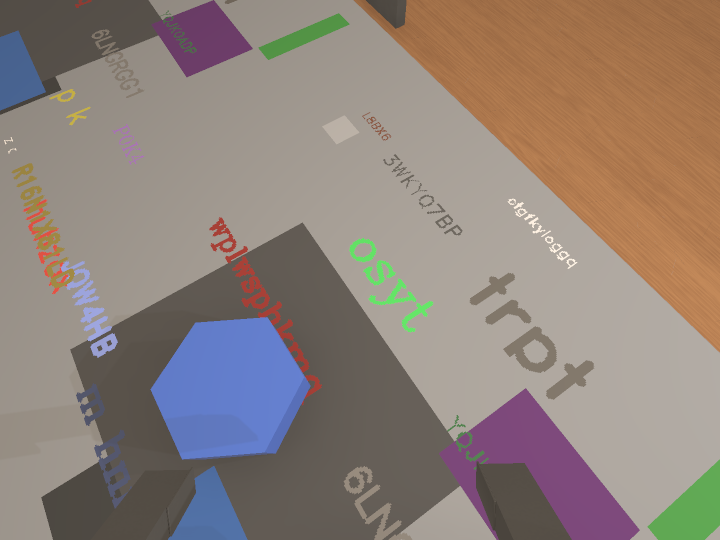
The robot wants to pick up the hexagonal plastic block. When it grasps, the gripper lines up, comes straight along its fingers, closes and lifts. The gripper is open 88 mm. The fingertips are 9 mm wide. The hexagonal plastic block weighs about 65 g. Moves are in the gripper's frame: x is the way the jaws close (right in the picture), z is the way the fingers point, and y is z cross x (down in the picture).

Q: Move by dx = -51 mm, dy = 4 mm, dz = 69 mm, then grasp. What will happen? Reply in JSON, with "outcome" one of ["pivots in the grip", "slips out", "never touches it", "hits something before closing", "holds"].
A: {"outcome": "holds"}
